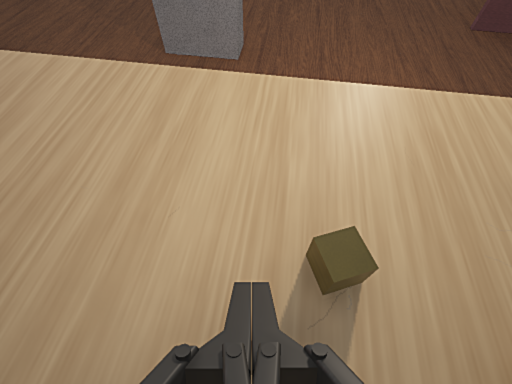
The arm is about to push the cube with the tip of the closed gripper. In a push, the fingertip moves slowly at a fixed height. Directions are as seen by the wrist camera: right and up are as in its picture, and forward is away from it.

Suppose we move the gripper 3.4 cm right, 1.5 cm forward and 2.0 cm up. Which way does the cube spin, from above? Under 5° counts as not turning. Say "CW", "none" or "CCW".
CW

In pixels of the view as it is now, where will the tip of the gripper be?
(320, 250)

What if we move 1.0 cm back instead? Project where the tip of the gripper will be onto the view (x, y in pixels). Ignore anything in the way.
(251, 314)

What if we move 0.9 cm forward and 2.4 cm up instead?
(252, 245)

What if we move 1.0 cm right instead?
(273, 303)
